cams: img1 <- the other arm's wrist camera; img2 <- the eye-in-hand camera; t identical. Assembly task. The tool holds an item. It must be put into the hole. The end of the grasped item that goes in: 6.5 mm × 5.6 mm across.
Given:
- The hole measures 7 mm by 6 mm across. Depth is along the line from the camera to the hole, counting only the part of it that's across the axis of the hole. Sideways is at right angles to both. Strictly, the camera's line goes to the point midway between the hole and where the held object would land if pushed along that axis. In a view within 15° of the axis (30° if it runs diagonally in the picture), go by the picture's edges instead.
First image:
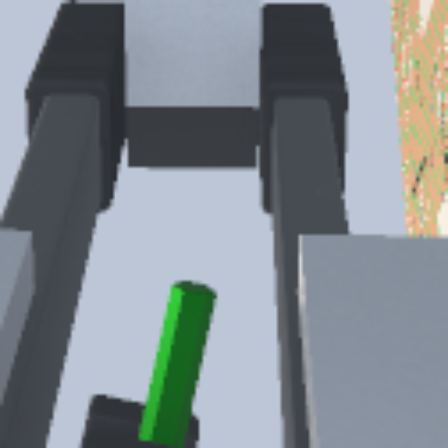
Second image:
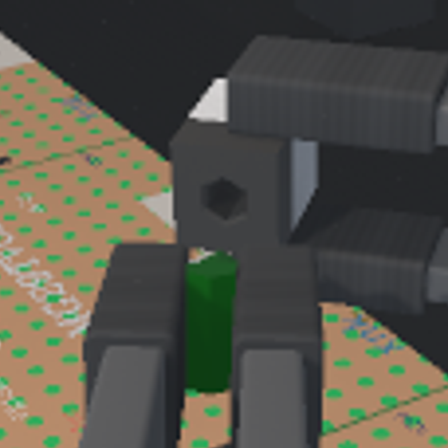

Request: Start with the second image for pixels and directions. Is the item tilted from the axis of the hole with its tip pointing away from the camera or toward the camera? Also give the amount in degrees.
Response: Away, 18°
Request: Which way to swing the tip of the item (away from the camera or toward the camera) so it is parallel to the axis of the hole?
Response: Toward
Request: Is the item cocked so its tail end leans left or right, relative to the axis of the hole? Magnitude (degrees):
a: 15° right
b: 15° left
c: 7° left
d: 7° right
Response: d
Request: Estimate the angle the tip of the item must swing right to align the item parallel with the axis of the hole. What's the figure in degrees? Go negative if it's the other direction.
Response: 7
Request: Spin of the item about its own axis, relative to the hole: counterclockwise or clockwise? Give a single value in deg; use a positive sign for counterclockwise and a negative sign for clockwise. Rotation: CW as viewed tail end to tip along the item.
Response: -1
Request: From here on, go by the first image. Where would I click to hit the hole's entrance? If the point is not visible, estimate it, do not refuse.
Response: (194, 145)
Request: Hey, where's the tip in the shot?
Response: (195, 286)
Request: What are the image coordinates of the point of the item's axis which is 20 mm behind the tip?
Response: (165, 422)
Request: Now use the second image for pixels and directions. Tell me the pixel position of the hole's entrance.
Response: (224, 201)
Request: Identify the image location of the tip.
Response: (219, 271)
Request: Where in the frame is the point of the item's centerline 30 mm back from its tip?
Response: (211, 352)
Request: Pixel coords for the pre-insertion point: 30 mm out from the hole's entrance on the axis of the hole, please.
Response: (160, 305)
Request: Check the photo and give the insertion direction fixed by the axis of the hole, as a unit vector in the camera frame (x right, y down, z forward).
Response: [0.28, -0.56, 0.78]
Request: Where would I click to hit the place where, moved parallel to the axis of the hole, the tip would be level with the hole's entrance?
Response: (257, 206)
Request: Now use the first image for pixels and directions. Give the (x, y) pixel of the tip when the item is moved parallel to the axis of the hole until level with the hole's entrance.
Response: (195, 159)
